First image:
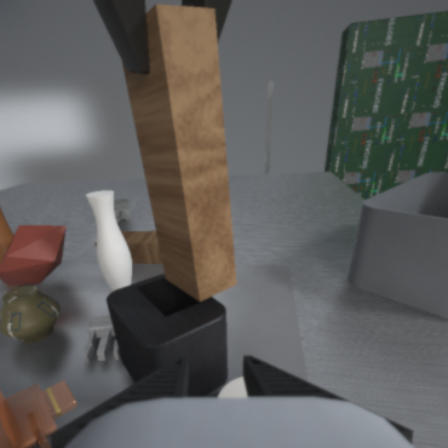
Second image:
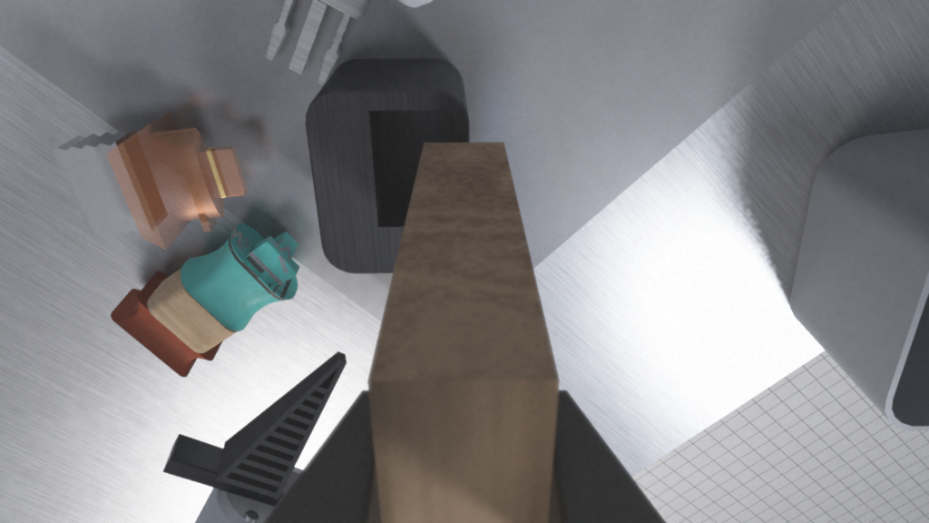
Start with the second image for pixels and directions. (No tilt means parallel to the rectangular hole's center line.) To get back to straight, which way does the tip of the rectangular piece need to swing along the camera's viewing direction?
Toward the camera
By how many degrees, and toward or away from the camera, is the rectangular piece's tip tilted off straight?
3.3 degrees, away from the camera.
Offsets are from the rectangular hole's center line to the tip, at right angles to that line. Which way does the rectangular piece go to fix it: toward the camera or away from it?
Toward the camera, 8 mm.
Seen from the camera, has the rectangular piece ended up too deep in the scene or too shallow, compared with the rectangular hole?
Too deep
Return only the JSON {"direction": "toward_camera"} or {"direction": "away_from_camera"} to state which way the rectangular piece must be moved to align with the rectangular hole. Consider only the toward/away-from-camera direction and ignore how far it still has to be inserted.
{"direction": "toward_camera"}
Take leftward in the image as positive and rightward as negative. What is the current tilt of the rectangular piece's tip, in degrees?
-2.1°
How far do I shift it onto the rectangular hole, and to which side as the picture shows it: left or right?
17 mm to the left
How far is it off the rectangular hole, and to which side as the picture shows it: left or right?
17 mm to the right
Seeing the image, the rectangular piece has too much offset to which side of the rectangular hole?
The right
